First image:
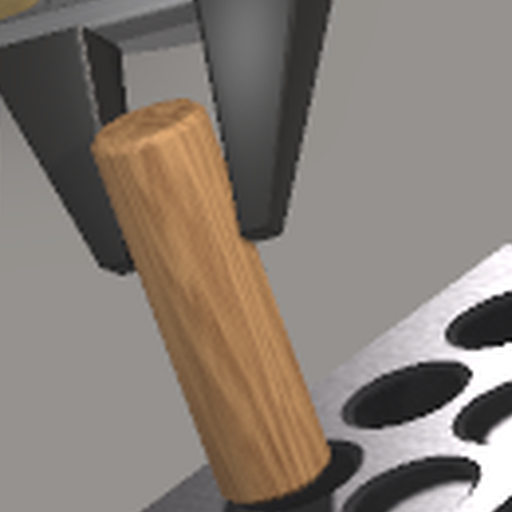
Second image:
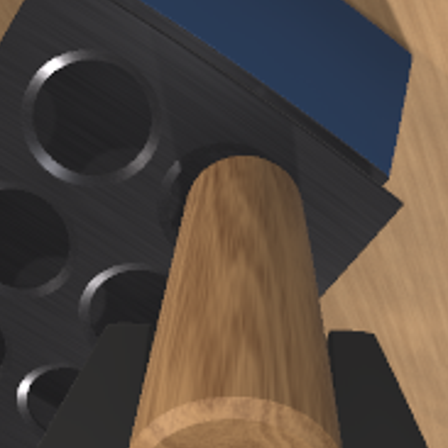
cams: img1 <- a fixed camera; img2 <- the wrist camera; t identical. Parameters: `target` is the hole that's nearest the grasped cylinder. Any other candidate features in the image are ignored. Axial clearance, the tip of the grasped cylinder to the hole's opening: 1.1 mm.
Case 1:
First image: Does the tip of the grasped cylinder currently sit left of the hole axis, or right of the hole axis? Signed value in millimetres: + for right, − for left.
-3.5
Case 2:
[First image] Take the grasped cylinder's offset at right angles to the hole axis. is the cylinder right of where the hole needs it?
no
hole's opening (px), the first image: x=296, y=476
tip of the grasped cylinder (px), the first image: x=277, y=477
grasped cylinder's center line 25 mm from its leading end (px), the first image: x=234, y=360
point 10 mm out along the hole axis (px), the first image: x=279, y=430
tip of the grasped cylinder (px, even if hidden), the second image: x=244, y=208
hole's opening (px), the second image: x=226, y=209
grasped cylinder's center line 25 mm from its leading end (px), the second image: x=242, y=266
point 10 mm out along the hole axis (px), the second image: x=224, y=230
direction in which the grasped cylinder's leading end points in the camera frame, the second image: [0.09, -0.51, 0.85]
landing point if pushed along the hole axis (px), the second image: x=244, y=206
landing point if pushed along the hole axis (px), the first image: x=279, y=482
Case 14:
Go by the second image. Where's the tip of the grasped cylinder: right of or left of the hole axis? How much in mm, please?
3.3 mm right
